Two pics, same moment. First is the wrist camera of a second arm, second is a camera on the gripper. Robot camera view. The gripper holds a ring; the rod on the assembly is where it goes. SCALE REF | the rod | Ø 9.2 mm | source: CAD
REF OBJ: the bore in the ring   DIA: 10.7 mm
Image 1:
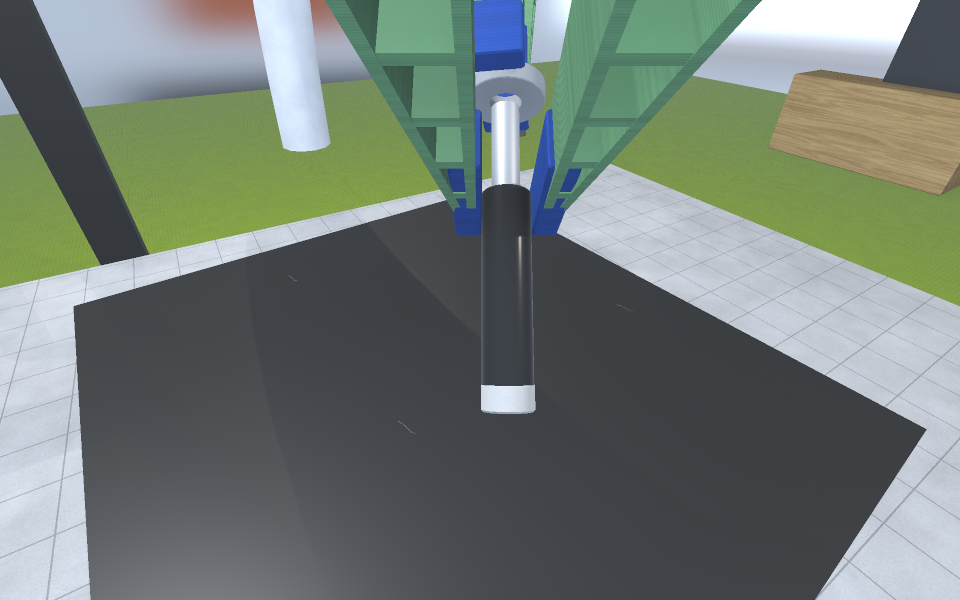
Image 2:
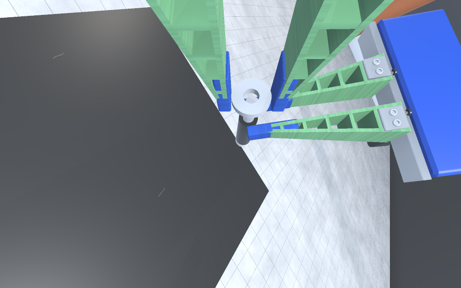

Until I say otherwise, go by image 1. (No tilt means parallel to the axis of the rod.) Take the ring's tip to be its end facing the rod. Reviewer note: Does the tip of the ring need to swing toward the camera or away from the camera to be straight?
The tip needs to swing 3° away from the camera.
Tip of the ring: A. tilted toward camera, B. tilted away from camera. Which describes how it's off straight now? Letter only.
A
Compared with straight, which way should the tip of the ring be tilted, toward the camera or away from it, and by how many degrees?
Away from the camera, 3°
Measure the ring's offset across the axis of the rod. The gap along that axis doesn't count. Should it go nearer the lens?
Yes
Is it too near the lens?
No
